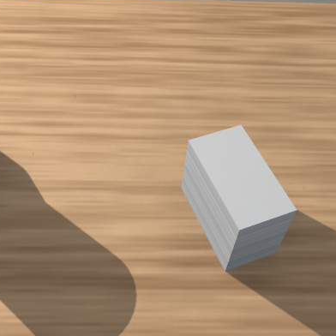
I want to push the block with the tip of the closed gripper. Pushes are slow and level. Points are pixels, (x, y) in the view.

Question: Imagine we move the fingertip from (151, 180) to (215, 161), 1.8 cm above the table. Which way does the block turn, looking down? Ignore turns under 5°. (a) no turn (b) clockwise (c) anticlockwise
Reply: b
